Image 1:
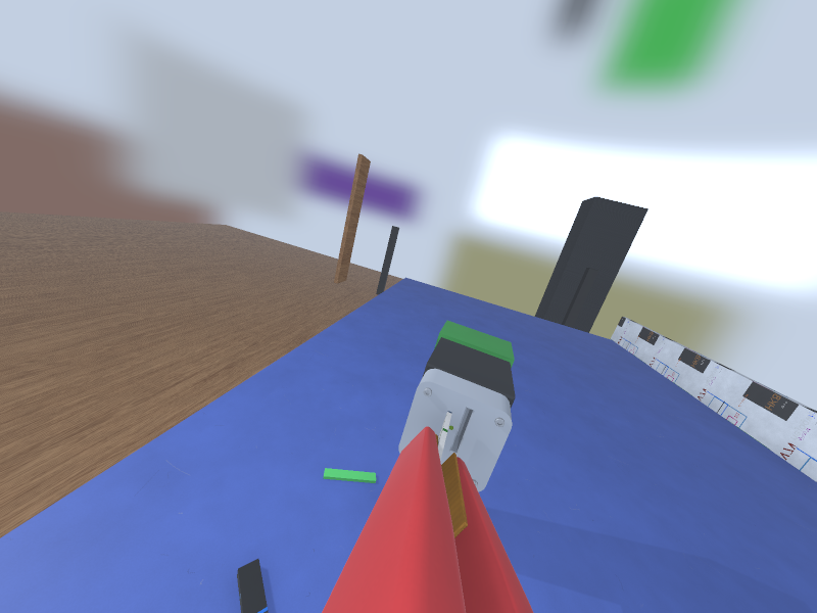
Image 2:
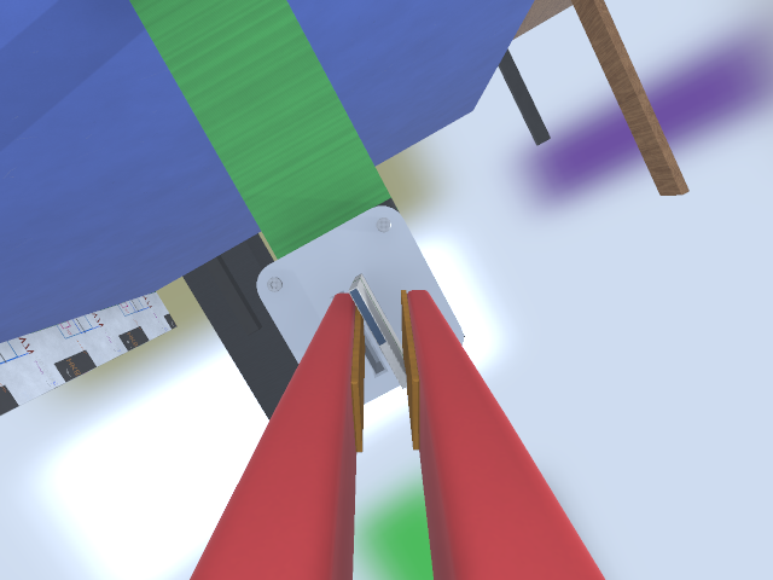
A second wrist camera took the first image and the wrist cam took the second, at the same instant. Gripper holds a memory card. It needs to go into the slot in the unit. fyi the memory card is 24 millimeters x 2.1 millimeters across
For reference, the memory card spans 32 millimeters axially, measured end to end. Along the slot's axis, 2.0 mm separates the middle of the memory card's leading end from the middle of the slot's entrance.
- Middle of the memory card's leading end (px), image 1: [442, 432]
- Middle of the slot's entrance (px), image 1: [461, 431]
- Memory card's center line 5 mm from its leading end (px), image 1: [440, 439]
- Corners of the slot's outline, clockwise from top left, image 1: [466, 408], [472, 411], [456, 453], [450, 451]
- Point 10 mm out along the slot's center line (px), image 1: [459, 446]
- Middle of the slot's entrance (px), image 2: [359, 334]
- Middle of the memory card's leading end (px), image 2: [379, 313]
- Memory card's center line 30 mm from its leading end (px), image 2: [380, 336]
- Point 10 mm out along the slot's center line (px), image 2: [357, 342]
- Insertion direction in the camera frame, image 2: [-0.01, -0.14, 0.99]
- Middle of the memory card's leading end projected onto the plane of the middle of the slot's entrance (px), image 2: [379, 312]
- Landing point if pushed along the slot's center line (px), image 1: [443, 429]
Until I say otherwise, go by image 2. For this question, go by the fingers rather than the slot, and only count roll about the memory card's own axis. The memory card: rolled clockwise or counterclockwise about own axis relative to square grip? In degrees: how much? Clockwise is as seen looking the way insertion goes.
Counterclockwise, 26°
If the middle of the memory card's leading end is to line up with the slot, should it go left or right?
Left
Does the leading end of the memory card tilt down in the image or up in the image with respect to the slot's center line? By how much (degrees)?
0°
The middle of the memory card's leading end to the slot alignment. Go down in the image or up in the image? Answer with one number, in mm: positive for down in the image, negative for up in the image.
6
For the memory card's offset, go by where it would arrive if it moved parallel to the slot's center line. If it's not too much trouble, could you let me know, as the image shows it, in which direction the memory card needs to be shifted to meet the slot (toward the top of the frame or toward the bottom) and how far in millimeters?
Toward the bottom of the frame, 6 mm
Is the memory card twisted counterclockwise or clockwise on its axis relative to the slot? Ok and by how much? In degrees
0°
